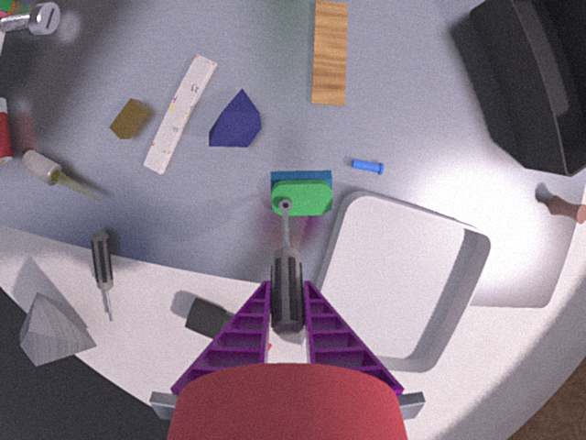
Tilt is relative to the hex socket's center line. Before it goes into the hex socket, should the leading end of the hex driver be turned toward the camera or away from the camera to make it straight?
away
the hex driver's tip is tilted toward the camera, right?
yes
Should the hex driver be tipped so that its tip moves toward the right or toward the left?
Its tip should move toward the right.
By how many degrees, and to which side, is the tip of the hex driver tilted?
2° to the left
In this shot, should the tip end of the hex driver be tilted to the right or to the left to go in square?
It should be tilted to the right.
